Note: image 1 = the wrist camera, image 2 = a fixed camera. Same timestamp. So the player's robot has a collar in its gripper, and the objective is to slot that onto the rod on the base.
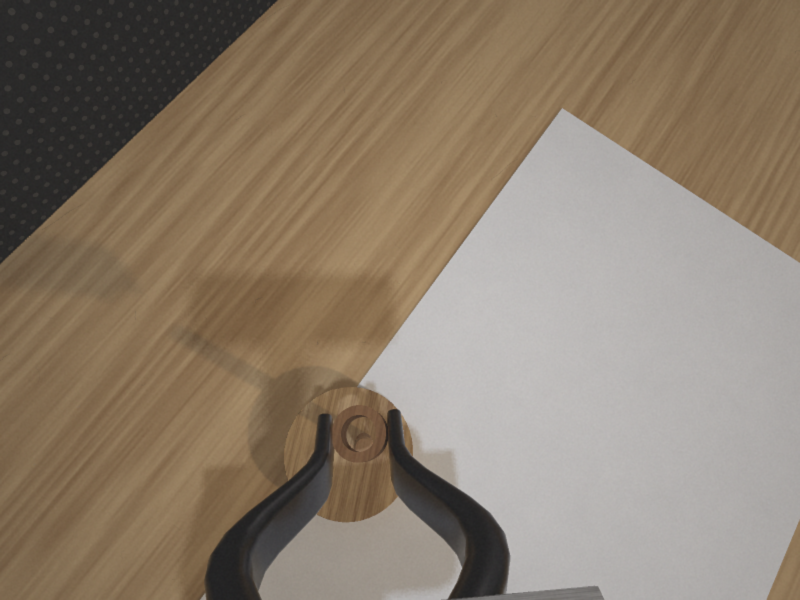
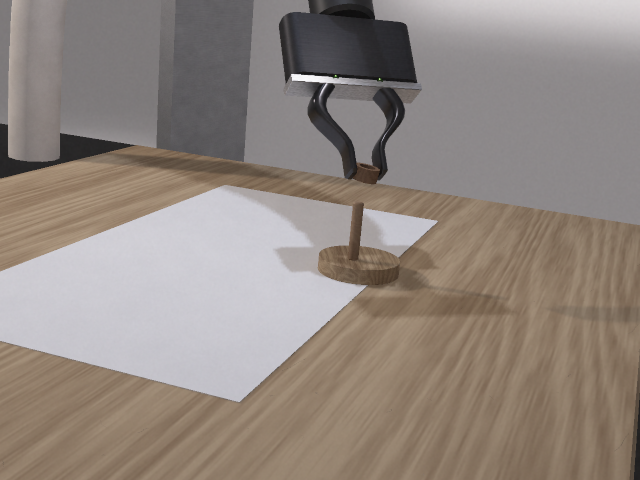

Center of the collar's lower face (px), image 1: [362, 434]
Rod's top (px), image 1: [363, 447]
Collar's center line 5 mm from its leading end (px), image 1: [360, 433]
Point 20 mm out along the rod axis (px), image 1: [363, 450]
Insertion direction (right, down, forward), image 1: [-0.08, 0.25, 0.96]
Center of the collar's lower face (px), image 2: [363, 180]
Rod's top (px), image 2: [358, 202]
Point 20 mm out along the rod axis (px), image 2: [361, 174]
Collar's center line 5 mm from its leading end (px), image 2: [365, 173]
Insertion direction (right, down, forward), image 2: [-0.08, 0.96, 0.28]
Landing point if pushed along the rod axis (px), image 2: [361, 204]
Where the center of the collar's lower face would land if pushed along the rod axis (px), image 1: [362, 432]
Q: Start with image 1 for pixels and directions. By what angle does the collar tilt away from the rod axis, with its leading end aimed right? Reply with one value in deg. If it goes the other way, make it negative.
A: 9
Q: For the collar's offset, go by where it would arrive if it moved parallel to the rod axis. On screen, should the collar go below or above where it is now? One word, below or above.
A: below
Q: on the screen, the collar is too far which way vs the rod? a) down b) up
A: b
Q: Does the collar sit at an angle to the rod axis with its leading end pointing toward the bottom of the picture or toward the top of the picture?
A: Down
